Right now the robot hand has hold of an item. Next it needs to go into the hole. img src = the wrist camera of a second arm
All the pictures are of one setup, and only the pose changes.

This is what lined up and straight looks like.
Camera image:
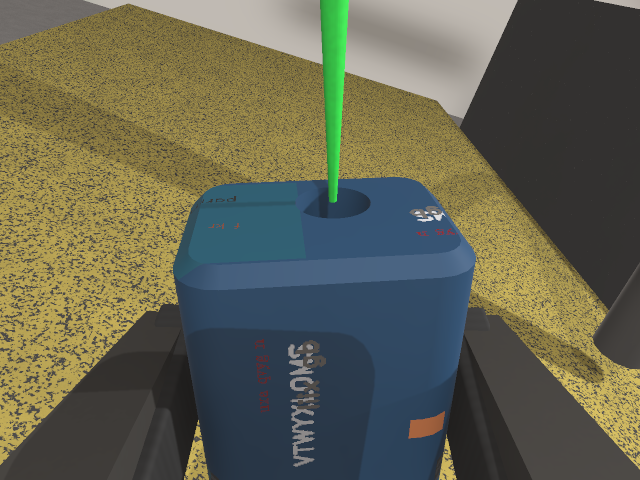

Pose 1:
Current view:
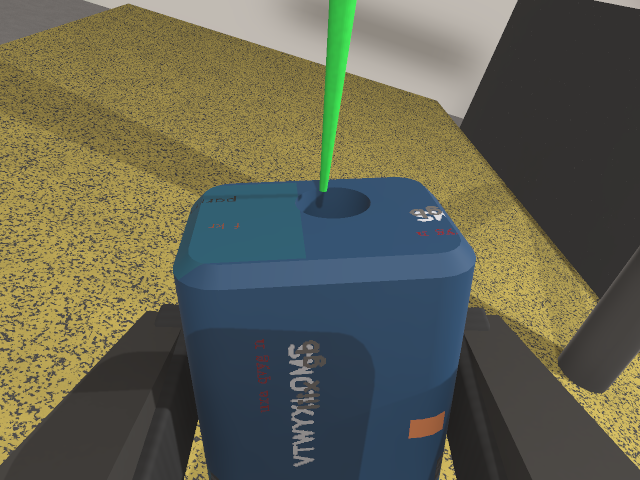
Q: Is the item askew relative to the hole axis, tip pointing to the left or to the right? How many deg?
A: Left, 6 degrees
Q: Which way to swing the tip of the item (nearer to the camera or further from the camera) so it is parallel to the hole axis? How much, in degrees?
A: Further, 1 degree
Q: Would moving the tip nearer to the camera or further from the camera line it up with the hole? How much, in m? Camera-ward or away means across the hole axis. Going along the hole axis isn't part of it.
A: Nearer, 0.0025 m
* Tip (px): [323, 190]
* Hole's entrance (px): [332, 201]

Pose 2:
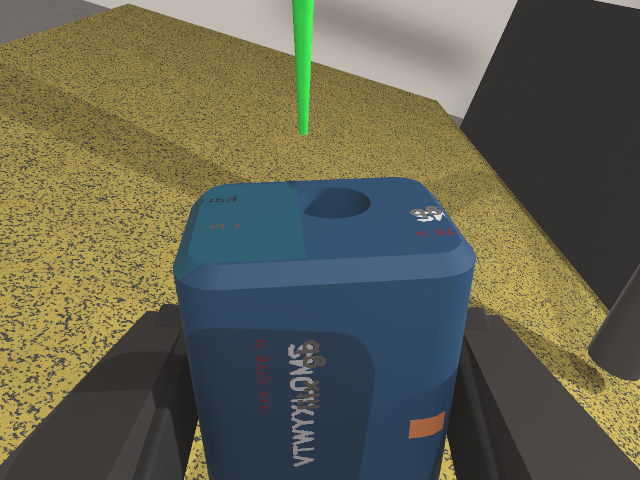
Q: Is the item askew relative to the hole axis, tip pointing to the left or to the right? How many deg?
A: Left, 1 degree
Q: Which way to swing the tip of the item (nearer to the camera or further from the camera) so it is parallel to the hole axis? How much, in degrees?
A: Further, 2 degrees
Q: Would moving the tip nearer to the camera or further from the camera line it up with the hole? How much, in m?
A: Further, 0.0020 m
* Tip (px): [303, 133]
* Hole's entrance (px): [332, 201]

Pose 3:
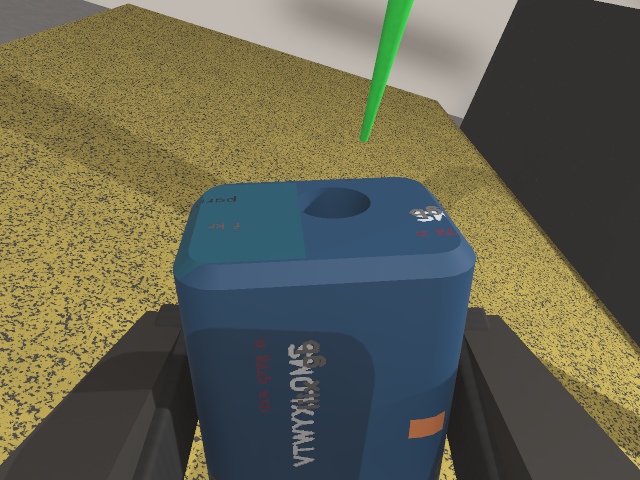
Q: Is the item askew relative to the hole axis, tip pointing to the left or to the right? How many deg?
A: Left, 11 degrees
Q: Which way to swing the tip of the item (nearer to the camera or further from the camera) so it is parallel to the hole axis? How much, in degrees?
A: Nearer, 16 degrees
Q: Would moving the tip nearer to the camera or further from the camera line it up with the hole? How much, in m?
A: Nearer, 0.0027 m
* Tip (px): [363, 139]
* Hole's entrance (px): [332, 201]
